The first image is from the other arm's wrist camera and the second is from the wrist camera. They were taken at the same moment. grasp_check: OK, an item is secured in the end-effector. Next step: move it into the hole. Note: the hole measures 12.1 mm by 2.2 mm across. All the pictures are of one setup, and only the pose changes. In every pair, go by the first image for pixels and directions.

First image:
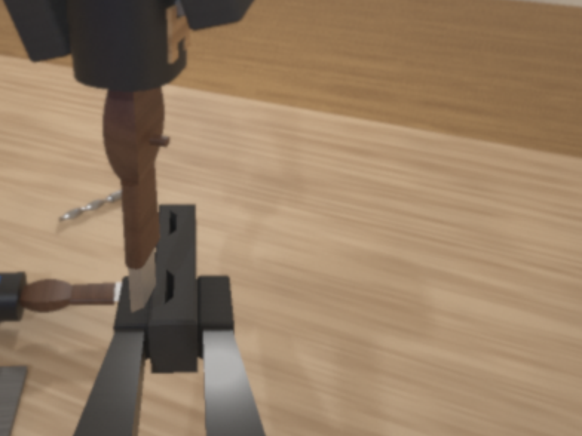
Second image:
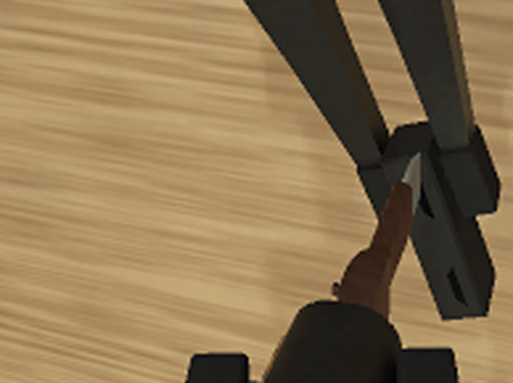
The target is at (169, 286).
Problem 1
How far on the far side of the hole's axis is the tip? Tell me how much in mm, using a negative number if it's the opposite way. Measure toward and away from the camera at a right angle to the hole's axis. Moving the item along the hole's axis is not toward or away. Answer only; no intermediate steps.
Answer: -12.0
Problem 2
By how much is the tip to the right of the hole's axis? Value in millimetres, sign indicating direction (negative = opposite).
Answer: -5.8
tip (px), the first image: (145, 295)
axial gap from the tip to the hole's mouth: 9.8 mm

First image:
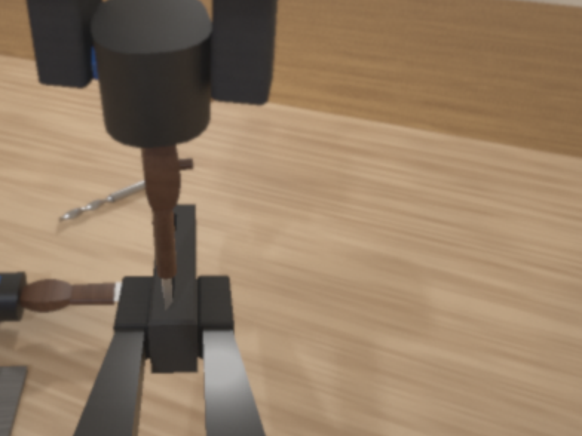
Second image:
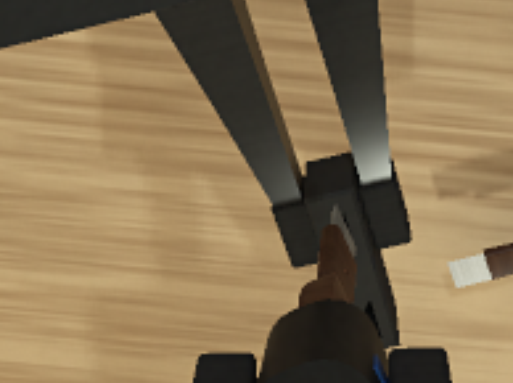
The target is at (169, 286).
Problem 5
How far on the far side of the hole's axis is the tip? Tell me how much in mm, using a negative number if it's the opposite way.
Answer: -5.8
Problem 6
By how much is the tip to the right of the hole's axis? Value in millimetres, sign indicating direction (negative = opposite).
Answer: -0.8
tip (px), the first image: (166, 289)
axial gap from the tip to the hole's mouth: 4.6 mm

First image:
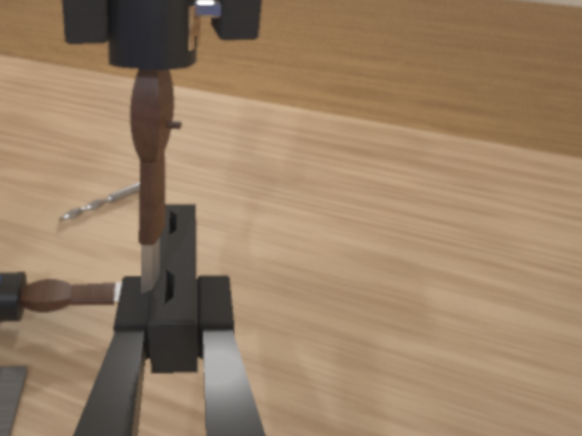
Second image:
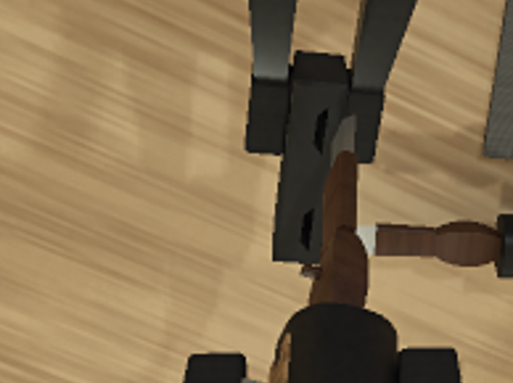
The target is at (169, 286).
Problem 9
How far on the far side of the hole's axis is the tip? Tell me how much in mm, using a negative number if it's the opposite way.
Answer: -1.7
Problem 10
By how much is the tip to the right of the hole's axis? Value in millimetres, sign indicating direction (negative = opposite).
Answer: -4.5
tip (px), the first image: (151, 281)
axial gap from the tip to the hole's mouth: 3.6 mm
